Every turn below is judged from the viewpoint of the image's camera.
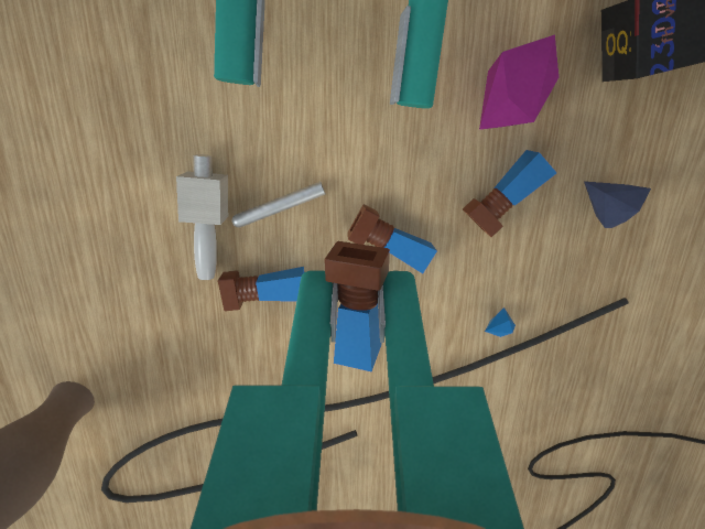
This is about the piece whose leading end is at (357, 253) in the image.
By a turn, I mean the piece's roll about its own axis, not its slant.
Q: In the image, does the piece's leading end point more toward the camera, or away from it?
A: Toward
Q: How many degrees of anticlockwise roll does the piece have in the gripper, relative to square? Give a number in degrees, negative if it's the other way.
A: -17
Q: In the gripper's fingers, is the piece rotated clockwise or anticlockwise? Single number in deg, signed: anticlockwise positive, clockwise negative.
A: -17
